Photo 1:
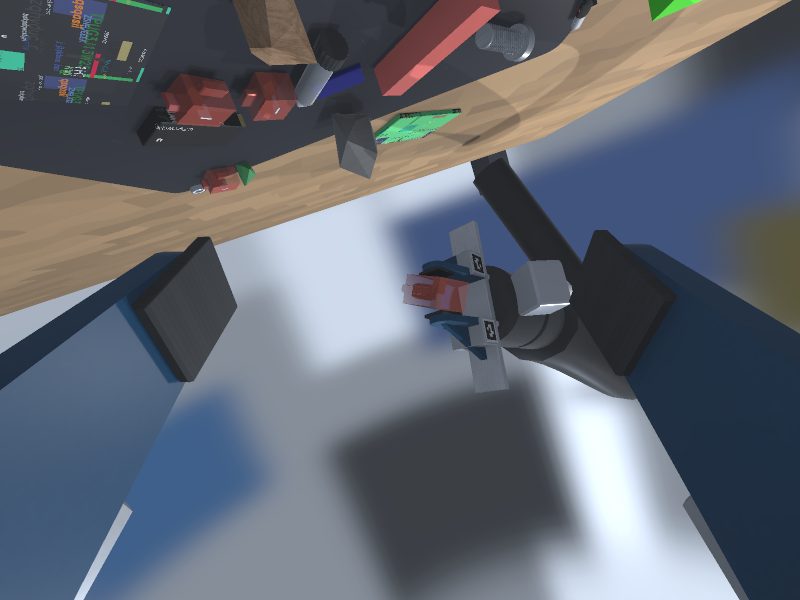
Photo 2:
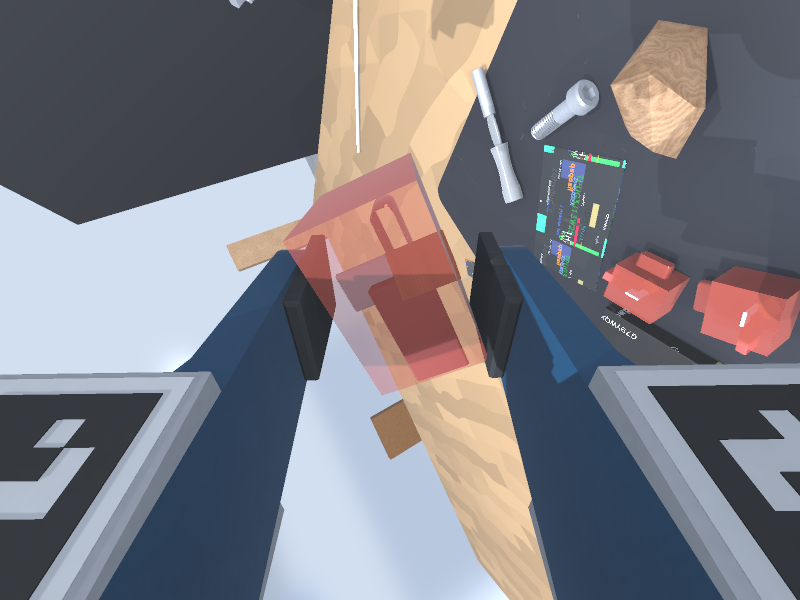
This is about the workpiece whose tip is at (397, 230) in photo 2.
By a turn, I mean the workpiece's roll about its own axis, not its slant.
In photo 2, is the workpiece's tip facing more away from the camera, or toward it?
Away
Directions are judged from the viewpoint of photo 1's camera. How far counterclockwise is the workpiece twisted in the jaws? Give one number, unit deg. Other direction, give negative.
-23.0
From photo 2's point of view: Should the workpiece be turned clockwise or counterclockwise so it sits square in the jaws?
Clockwise
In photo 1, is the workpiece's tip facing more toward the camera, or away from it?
Toward
